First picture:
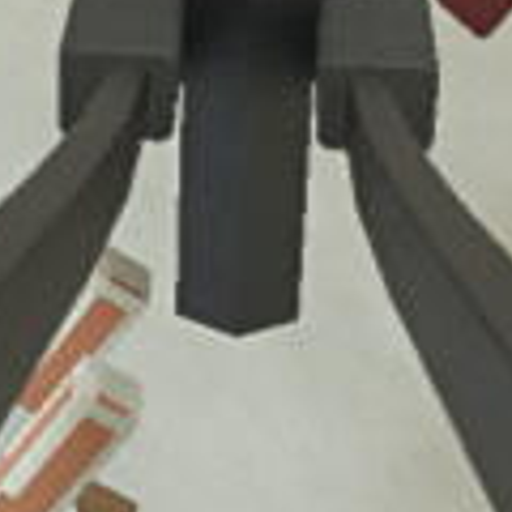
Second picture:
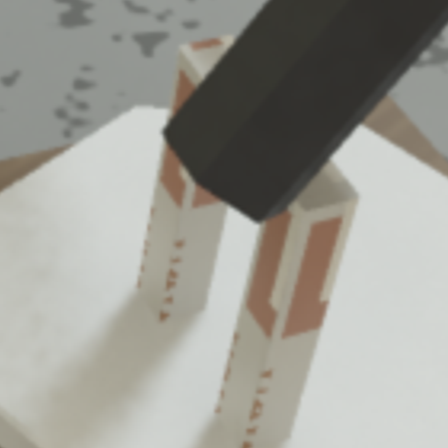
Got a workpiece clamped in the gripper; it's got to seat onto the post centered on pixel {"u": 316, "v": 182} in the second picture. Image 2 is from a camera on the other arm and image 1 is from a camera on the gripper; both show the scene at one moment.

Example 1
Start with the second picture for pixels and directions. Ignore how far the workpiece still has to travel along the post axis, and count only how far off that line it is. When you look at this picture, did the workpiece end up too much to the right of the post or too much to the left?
left
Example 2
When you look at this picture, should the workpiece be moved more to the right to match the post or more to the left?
right
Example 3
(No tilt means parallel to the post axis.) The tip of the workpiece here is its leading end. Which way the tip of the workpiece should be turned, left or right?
It should be turned to the right.
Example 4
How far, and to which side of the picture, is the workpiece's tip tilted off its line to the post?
26° to the left
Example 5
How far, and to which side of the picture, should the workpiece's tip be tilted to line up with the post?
26° to the right
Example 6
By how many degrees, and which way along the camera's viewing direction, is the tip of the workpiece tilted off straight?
22° toward the camera
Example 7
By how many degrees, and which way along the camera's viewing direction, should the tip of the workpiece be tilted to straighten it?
22° away from the camera
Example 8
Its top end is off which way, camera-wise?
Away from the camera.
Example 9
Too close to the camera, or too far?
Too close.
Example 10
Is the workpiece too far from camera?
No
